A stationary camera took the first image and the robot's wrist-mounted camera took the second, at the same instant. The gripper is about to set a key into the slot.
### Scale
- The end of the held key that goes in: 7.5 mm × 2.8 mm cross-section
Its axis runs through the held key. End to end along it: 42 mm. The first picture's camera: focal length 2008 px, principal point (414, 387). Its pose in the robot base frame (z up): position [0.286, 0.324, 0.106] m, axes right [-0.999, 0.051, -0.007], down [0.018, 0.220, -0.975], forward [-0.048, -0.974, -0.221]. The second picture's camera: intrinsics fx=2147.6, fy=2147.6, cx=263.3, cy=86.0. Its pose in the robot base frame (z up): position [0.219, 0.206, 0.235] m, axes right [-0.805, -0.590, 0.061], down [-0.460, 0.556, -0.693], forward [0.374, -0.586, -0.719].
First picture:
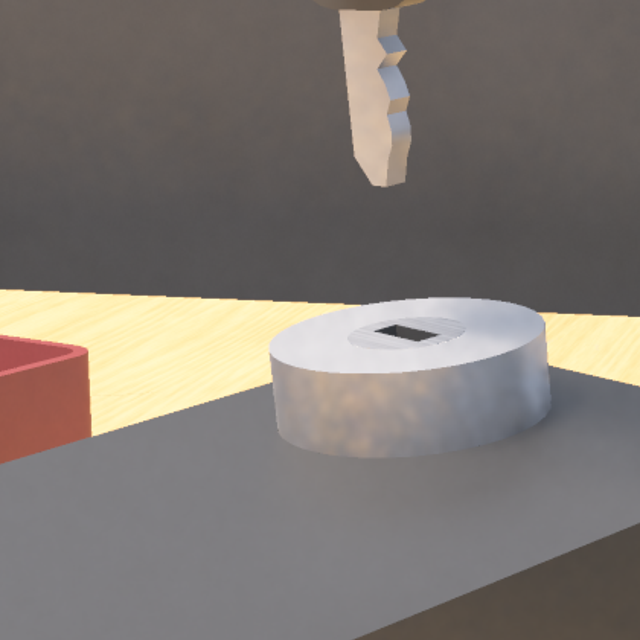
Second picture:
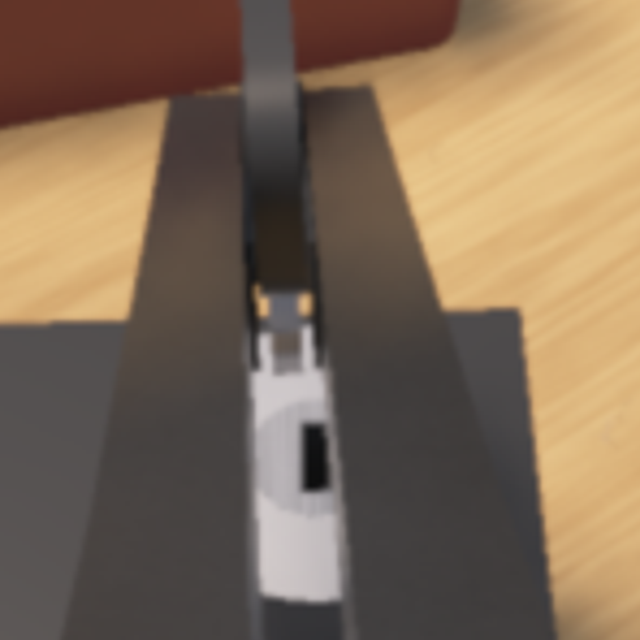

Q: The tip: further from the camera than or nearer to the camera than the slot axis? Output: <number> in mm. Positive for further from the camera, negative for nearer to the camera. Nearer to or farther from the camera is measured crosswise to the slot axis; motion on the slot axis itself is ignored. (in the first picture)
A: -3.2
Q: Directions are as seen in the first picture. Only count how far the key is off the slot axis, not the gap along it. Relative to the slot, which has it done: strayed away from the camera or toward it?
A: toward
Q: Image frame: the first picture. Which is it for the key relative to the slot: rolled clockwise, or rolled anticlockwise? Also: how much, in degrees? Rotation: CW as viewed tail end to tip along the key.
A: anticlockwise, 2.1°
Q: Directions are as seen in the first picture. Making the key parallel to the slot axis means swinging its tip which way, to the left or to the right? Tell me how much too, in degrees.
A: left, 0.5°
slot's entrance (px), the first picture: (406, 333)
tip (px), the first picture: (388, 183)
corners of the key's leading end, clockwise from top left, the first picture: (372, 185), (391, 180), (405, 181), (386, 186)
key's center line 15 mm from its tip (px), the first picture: (374, 45)
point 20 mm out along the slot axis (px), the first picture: (390, 158)
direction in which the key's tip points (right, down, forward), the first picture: [0.10, 0.96, 0.28]
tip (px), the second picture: (288, 364)
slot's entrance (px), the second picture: (317, 456)
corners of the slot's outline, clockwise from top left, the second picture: (299, 422), (334, 421), (336, 491), (300, 492)
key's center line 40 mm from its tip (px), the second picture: (268, 47)
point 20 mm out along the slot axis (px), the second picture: (312, 329)
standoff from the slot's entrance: 17.9 mm
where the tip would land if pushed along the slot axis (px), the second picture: (294, 476)
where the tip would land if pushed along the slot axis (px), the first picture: (403, 340)
